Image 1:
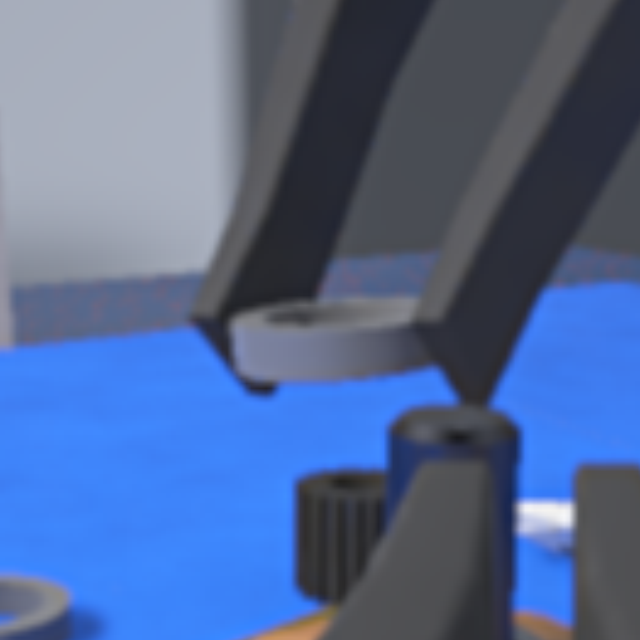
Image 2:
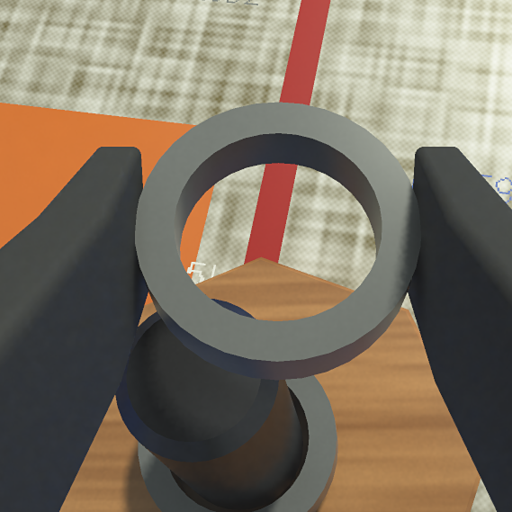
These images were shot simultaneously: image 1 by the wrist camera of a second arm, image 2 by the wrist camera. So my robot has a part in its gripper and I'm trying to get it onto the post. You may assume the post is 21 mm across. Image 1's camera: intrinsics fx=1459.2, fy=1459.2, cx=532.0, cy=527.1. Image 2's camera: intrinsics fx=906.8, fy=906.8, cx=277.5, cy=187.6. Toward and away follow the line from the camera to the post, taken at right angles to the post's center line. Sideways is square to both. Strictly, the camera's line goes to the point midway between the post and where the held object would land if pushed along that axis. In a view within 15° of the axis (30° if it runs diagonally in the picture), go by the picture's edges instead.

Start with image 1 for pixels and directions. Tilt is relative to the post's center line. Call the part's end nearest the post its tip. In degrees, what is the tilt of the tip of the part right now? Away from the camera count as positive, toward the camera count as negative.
-2°

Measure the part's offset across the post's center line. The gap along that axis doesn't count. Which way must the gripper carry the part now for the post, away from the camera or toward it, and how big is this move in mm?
Away from the camera, 5 mm.

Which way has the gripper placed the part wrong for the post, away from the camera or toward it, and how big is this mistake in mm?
Toward the camera, 5 mm.

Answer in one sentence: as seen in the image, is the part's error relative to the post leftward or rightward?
Its error is leftward.

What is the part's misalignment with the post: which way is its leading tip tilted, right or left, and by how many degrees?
Right, 5 degrees

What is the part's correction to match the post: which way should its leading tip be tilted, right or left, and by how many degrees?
Left, 5 degrees
